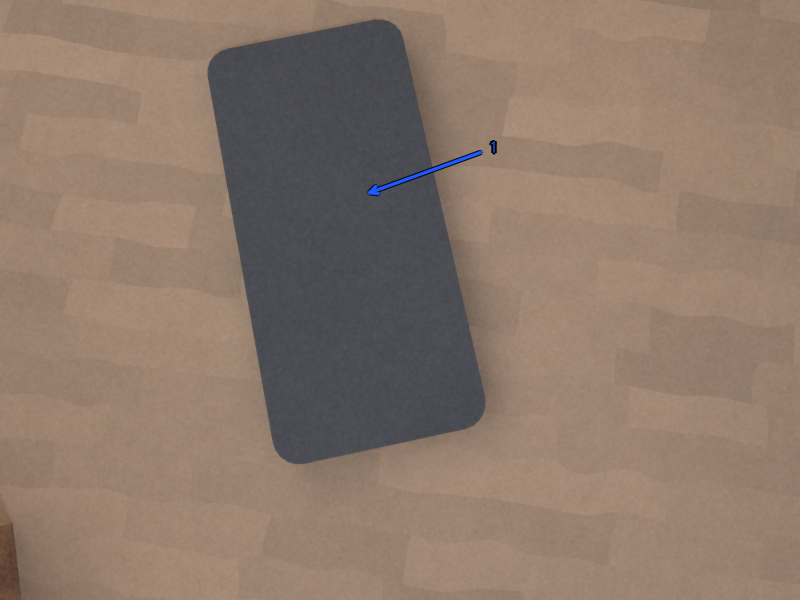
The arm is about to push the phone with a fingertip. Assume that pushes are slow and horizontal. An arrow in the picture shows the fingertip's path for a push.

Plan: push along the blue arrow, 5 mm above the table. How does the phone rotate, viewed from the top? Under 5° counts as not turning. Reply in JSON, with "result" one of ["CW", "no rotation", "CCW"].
{"result": "CCW"}

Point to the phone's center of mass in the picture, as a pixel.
(342, 233)
